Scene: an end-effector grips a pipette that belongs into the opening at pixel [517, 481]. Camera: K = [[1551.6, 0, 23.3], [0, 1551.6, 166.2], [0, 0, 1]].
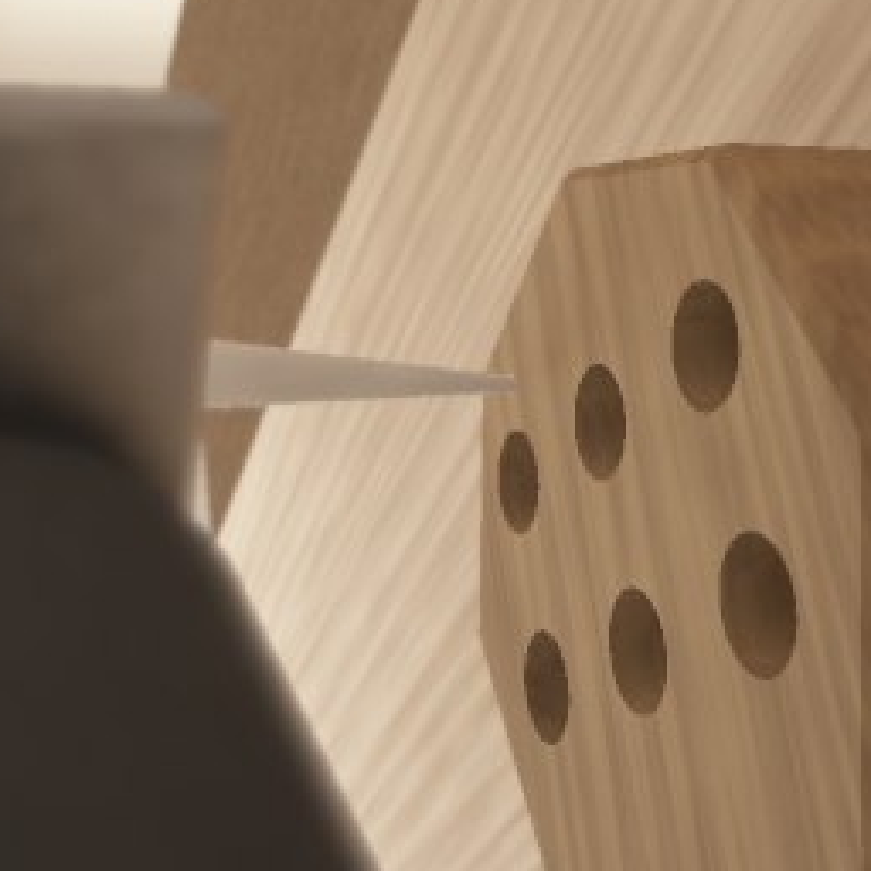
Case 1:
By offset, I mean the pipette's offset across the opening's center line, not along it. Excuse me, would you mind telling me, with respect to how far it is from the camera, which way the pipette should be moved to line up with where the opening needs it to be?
Farther from the camera
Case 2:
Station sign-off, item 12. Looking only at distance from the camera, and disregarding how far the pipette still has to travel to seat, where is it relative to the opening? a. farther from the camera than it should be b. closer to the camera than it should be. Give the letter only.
b
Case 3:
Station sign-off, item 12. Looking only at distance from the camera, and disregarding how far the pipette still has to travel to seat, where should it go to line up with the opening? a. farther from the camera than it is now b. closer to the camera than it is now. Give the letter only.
a
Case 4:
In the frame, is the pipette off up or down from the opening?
up
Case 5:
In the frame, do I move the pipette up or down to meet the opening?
down
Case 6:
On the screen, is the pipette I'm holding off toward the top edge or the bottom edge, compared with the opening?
top
